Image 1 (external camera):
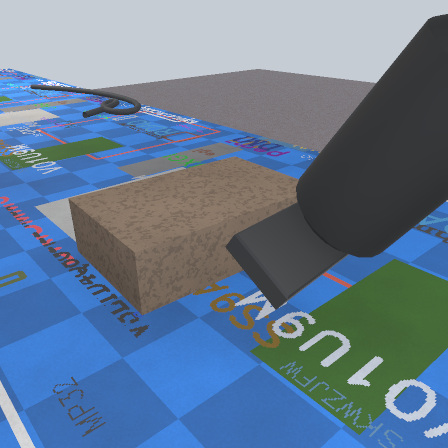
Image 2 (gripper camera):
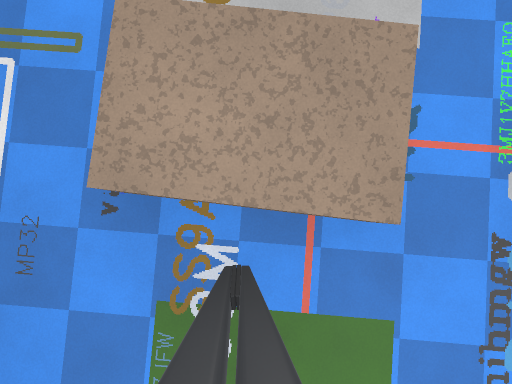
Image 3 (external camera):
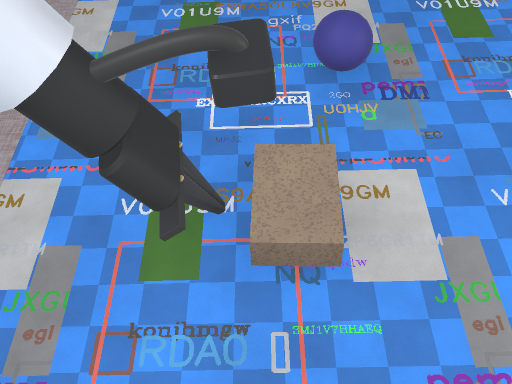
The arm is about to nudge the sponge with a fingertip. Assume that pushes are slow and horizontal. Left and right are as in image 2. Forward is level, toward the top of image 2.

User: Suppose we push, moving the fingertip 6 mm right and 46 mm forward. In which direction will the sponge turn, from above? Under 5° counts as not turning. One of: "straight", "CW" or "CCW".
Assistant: straight

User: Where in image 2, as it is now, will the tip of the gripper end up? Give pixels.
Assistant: (253, 151)

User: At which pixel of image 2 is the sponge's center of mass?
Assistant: (254, 118)
